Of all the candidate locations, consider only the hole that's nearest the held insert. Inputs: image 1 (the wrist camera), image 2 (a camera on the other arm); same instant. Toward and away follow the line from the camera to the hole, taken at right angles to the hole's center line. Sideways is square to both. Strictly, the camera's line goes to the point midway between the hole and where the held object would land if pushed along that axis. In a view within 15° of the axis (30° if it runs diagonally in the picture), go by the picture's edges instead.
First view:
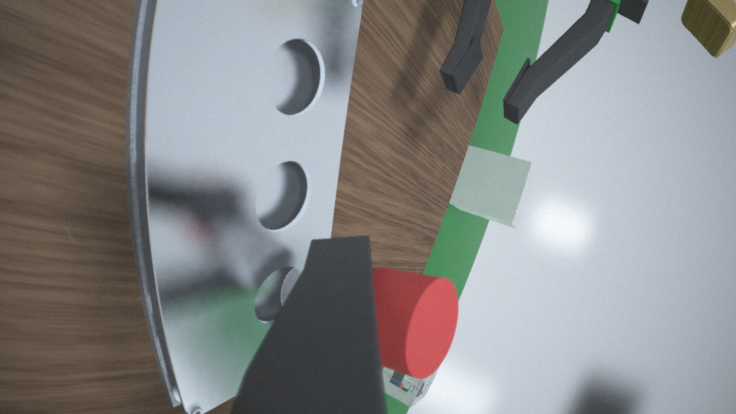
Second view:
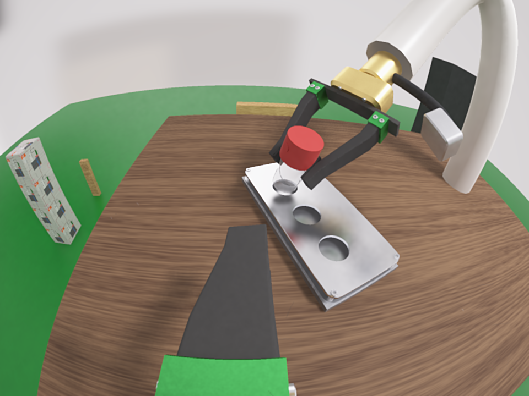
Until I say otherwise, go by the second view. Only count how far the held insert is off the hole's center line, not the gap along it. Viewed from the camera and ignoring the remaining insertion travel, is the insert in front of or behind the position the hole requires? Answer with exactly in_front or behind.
in_front

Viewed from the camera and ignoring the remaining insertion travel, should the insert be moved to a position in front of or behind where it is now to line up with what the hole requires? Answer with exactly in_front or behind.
behind

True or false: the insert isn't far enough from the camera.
True

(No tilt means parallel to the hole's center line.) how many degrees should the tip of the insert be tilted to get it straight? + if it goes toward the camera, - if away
+11°

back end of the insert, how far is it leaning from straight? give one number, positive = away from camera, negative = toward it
-11°

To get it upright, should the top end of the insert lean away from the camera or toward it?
away

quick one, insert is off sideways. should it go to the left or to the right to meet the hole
to the right

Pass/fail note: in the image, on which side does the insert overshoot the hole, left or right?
Left

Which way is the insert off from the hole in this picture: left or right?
left

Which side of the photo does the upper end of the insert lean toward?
The right.
